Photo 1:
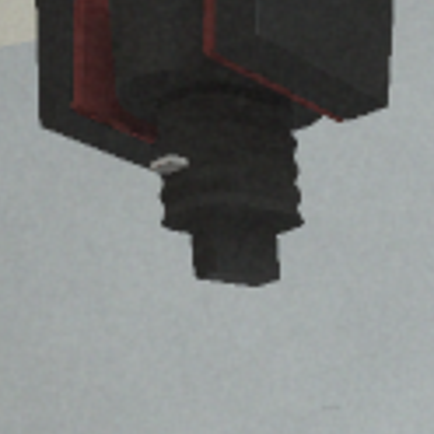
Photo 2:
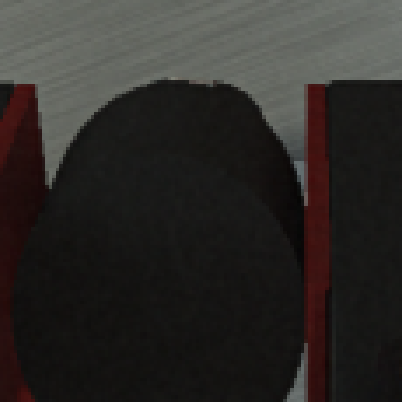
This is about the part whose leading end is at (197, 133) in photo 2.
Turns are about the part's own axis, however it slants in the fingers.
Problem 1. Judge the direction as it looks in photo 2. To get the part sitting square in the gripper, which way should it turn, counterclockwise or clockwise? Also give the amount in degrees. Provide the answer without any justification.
Counterclockwise, 5°
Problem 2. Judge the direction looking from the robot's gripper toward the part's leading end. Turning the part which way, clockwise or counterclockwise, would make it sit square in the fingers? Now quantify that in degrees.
Counterclockwise, 5°
